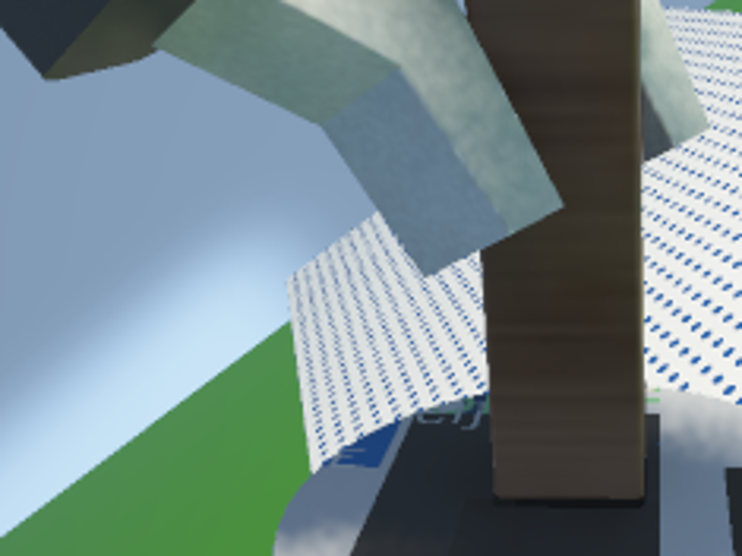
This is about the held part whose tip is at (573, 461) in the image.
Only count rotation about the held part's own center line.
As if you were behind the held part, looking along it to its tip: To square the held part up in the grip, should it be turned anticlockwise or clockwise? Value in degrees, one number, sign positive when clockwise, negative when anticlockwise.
30.1

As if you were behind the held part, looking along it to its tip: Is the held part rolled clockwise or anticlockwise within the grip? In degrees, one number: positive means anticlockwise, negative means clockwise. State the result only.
30.1

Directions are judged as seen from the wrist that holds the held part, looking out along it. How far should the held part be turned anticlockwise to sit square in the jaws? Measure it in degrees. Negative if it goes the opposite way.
-30.1
